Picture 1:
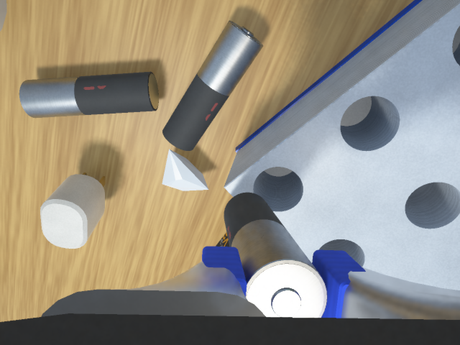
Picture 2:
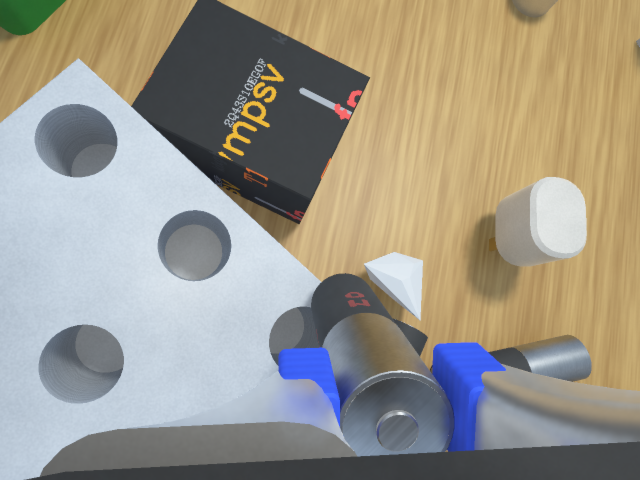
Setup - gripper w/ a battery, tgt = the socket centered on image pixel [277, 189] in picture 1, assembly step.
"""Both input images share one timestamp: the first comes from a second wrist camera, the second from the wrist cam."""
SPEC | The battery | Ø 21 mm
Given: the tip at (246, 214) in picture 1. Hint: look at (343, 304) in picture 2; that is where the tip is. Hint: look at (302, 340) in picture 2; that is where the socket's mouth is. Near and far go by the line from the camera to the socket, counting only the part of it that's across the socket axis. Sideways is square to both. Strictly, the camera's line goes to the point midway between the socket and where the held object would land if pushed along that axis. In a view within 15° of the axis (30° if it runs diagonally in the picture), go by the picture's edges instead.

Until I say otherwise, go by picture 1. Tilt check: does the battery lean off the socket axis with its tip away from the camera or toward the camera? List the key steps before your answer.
Tip at (246, 214)
50 mm back along its center line: (268, 263)
If it were straight, that would be at (231, 294)
The difference has a component of 30.2 px toward the camera
At about 2.6 px/mm, that's 30.2 / 2.6 = 11.6 mm
Its tail end leans asin(11.6 / 50) = 13° that way, so its tip points away from the camera
Answer: away
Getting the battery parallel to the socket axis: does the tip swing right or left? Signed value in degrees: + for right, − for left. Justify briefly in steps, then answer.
Tip at (246, 214)
50 mm back along its center line: (268, 263)
If it were straight, that would be at (231, 294)
The difference has a component of 33.7 px right
At about 3.29 px/mm, that's 33.7 / 3.29 = 10.2 mm
Its tail end leans asin(10.2 / 50) = 12° that way, so its tip points left
Answer: 12
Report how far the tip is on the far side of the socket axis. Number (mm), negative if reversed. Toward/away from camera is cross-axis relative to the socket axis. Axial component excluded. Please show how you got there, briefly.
Picture 1: tip at (246, 214), socket at (277, 189)
Picture 2: tip at (343, 304), socket at (302, 340)
Let g be the gap along the axis, d the offset away from picture 1's camera, and s the offset to the right in picture 1
s ≈ -12.8 mm
In picture 1 it looks 11.5 mm out along the axis: 0.43 g + 0.9 d + 0.09 s = 11.5
In picture 2 it looks 5.7 mm out along the axis: 0.28 g - 0.53 d - 0.8 s = 5.7
Solving: g = 5.5 mm, d = 11.4 mm
Answer: 11.4
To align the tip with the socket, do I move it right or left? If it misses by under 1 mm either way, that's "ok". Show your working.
Tip at (246, 214), socket at (277, 189)
Gap along the axis ≈ 5.6 mm
Pushed straight in, it lands at (247, 208)
Its miss has a component of 28.0 px left
Scale that way ≈ 2.18 px/mm
Offset = 28.0 / 2.18 = 12.8 mm
Answer: right
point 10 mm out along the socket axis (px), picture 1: (277, 199)
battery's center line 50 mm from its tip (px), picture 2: (373, 374)
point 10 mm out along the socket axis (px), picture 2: (310, 345)
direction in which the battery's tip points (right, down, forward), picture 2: [-0.07, -0.16, 0.98]
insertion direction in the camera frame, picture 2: [-0.27, 0.08, 0.96]
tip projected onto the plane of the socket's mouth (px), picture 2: (337, 303)
